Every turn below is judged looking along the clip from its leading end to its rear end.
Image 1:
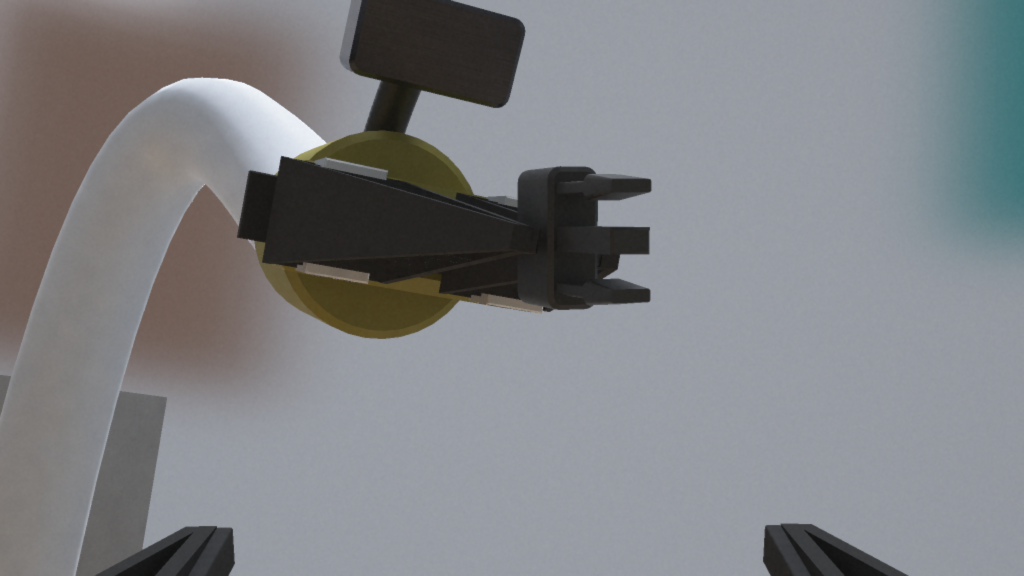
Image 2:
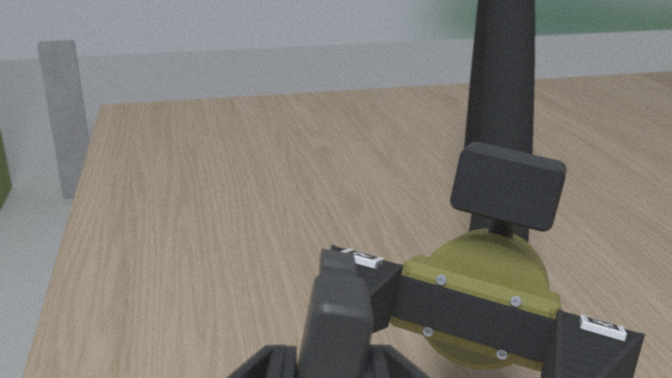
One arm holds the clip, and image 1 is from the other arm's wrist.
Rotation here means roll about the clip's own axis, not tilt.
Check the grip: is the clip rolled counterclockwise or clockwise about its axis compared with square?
counterclockwise
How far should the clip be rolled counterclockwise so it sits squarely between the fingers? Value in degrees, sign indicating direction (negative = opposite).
-11
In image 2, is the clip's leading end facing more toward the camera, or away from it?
away
